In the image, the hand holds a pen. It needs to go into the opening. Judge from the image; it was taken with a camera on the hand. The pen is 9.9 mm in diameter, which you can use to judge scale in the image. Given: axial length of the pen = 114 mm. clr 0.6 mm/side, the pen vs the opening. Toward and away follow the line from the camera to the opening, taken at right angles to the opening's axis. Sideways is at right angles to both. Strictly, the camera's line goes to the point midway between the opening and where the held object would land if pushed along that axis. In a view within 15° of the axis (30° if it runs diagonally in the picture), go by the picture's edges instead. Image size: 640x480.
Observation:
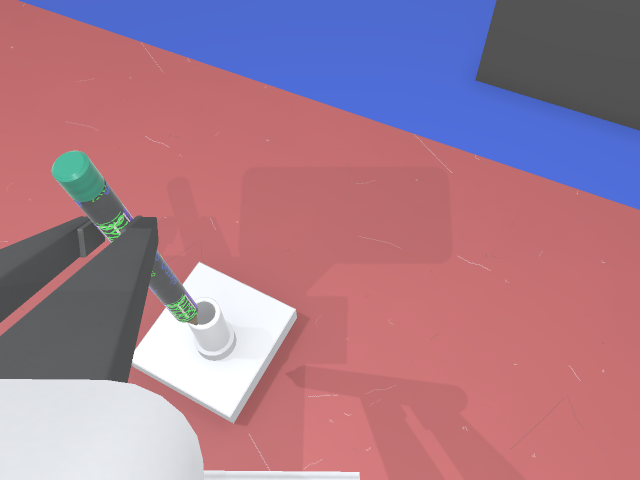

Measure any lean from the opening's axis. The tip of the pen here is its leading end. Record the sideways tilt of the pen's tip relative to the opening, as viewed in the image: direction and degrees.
Right, 5.0°

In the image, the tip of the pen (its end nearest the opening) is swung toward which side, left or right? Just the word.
right

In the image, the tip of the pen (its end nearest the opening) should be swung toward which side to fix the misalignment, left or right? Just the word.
left

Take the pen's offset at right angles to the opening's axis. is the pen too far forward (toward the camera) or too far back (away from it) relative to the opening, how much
too far forward, 8.8 mm

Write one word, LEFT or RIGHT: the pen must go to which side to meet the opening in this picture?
RIGHT
